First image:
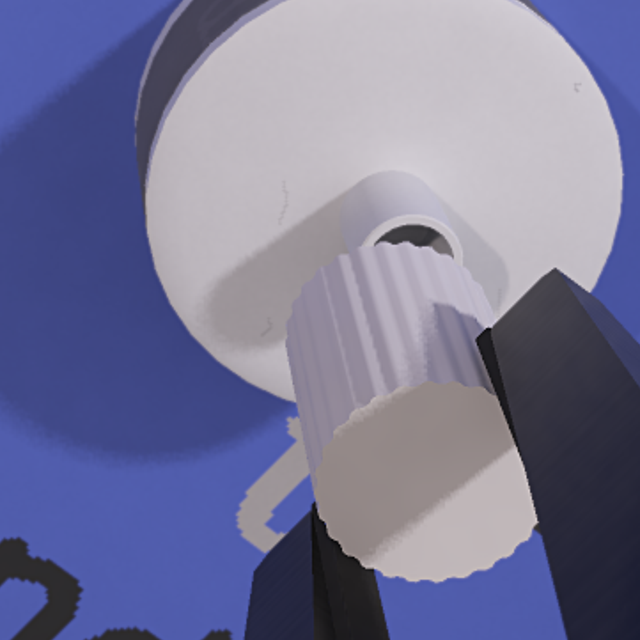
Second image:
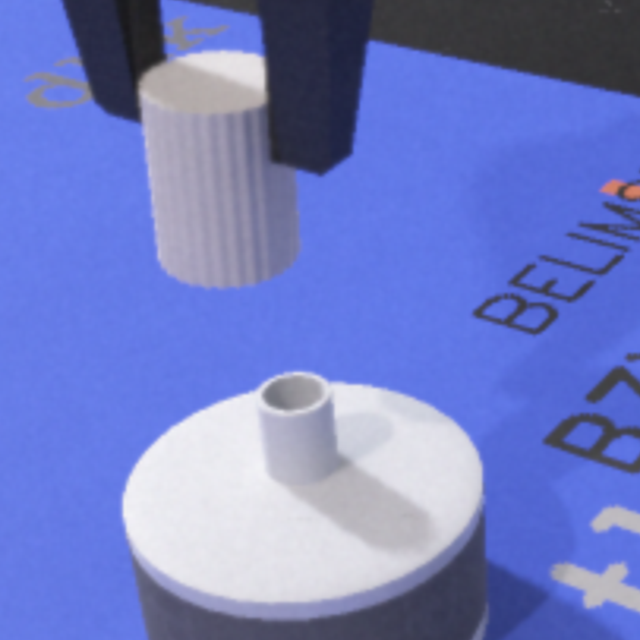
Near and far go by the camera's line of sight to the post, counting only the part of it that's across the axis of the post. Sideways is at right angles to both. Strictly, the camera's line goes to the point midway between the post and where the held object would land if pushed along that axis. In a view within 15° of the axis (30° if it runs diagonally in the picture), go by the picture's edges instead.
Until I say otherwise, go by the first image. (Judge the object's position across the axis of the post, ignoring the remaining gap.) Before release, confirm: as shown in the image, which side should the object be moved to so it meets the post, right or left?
Right
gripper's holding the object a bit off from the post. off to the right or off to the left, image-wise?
to the left
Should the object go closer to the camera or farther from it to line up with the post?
Farther
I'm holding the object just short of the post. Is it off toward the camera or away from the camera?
It's off toward the camera.
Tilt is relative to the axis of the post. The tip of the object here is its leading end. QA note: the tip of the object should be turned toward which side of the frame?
Left
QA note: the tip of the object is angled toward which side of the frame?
Right
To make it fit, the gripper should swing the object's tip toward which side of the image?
Left
